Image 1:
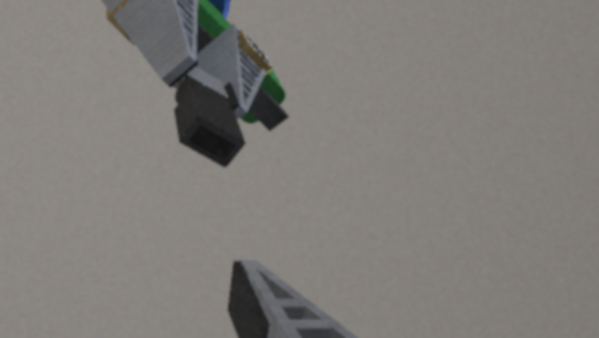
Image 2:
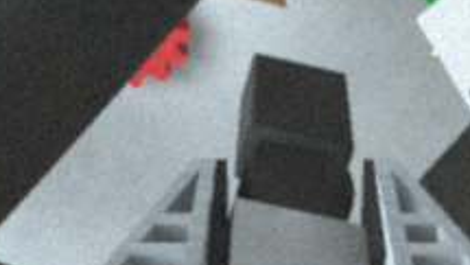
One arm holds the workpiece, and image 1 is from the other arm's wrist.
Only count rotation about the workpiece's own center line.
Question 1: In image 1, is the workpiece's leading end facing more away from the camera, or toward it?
Toward
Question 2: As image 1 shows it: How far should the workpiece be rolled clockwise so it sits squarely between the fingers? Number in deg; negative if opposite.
14.9
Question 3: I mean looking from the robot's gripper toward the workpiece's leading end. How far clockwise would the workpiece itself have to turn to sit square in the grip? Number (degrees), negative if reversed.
-14.9
